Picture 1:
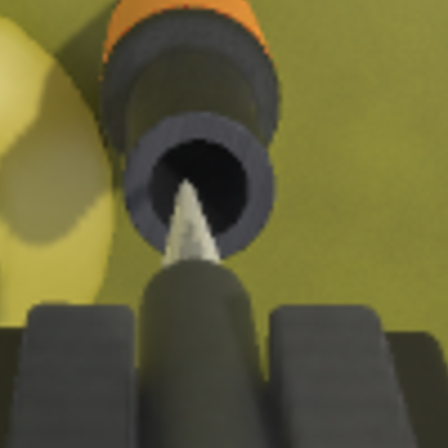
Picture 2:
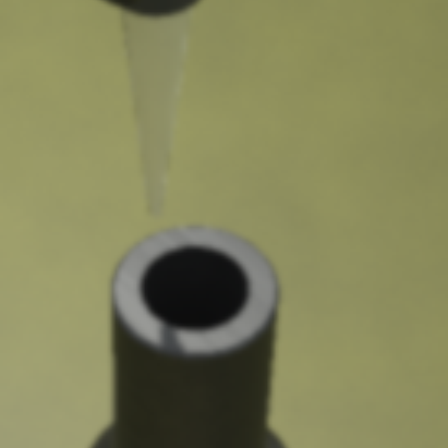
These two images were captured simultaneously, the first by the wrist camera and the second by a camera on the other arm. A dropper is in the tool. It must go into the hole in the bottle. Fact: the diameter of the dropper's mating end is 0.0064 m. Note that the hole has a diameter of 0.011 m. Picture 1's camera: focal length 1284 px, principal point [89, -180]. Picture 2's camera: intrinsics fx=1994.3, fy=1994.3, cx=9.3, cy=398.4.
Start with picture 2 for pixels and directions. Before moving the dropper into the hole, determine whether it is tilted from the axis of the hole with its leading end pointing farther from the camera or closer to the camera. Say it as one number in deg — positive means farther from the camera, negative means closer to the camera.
0
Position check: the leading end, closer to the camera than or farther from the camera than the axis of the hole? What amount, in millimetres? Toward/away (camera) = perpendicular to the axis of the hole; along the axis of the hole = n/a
0 mm
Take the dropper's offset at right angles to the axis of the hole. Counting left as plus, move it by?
-4 mm
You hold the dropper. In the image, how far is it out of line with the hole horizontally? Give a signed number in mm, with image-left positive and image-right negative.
+4 mm
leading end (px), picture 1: [186, 188]
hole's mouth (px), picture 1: [198, 189]
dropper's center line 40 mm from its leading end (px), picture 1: [200, 378]
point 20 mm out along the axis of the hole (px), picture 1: [206, 259]
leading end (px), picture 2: [154, 212]
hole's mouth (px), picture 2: [194, 287]
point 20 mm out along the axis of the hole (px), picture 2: [199, 150]
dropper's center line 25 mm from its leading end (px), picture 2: [155, 19]
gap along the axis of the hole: 11 mm
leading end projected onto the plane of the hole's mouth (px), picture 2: [154, 284]
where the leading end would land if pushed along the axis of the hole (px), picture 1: [183, 155]
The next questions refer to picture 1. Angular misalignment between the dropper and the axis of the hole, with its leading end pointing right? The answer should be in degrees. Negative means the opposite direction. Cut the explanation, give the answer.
0
